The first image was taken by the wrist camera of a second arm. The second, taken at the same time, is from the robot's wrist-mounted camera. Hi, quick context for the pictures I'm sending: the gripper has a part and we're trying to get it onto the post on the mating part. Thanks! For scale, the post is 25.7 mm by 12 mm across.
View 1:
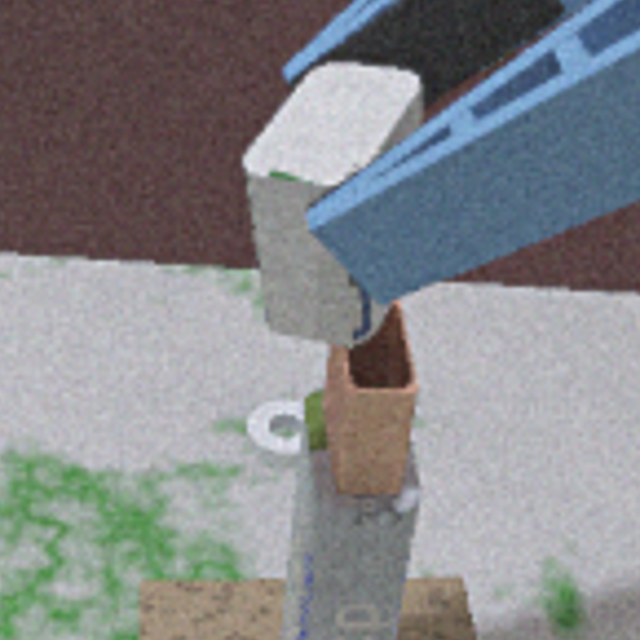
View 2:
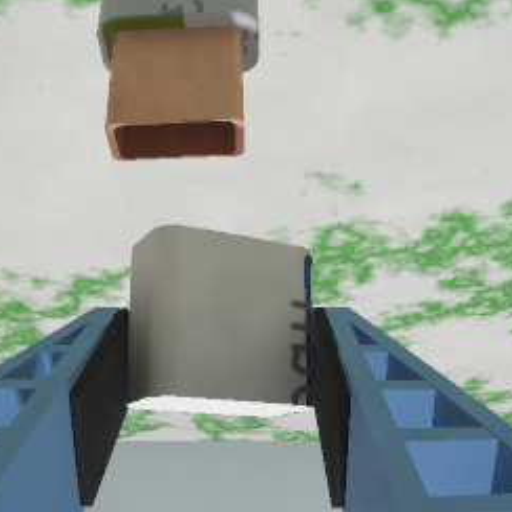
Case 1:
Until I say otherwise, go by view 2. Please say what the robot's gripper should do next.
Swing the part's tail end 9° towards the camera, pivoting on its leading end. Turn it 28° counterclockwise, as seen from its tail end. Shift the part 8.8 mm left and 6.8 mm towards the camera. Then slide it straight on.
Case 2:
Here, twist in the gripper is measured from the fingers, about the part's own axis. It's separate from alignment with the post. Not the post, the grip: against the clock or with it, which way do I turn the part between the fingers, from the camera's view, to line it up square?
against
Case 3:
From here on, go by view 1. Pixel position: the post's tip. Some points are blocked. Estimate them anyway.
(375, 343)
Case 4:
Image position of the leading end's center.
(348, 280)
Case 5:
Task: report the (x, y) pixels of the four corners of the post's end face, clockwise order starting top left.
(332, 296), (399, 296), (420, 393), (348, 393)
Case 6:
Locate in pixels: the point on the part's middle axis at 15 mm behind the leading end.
(341, 201)
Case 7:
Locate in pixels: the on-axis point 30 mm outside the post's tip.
(395, 198)
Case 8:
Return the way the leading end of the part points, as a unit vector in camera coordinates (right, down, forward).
[0.13, 0.73, 0.67]
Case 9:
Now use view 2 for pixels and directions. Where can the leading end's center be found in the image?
(222, 250)
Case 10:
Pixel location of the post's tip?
(176, 140)
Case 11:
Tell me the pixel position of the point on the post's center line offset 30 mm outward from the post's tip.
(172, 282)
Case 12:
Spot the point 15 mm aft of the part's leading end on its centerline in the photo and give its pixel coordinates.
(221, 329)
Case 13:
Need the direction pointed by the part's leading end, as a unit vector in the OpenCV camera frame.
[0.00, -0.98, 0.21]
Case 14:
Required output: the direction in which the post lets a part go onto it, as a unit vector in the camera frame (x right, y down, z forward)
[-0.03, -0.93, 0.36]
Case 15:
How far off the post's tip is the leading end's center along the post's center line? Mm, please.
20.1 mm
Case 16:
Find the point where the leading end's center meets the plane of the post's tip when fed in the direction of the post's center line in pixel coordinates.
(221, 160)
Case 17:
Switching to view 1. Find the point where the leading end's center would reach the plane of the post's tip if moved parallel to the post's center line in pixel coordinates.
(337, 375)
